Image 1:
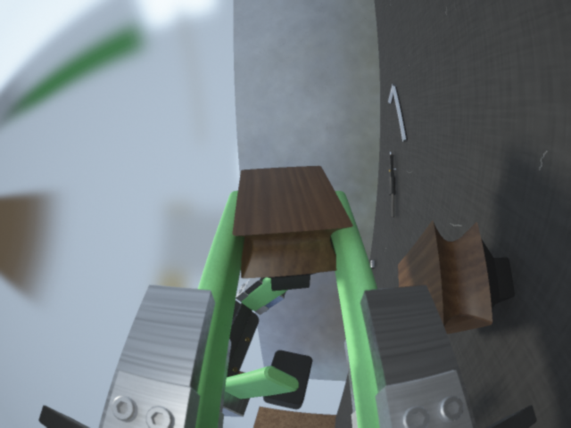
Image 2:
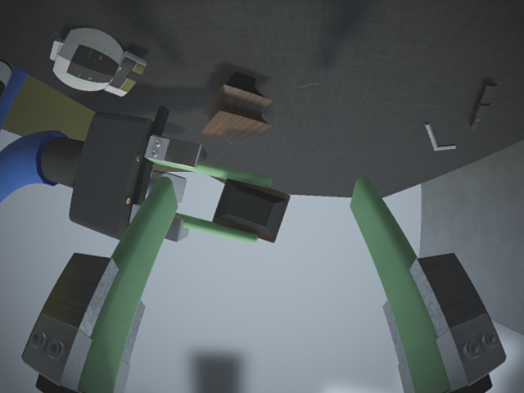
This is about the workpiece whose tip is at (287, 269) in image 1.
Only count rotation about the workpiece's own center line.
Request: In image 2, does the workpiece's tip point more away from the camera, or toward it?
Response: toward
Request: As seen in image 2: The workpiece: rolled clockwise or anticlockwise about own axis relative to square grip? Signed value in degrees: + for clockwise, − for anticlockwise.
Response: 6
